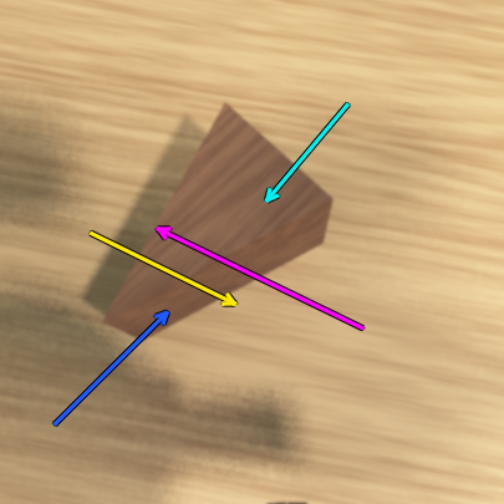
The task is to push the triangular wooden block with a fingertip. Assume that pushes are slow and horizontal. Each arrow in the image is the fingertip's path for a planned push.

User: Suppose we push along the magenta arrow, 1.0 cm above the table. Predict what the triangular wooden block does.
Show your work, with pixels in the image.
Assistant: The push goes from (362, 327) to (158, 229).
In the image, it goes mostly left.
The center of mass is at (229, 229). Projected to the push's height, it's at (233, 240).
The push's line passes below the center of mass.
Pushing left, below the center of mass, turns it clockwise.
Answer: It slides, and turns clockwise by about 40° (seen from above).
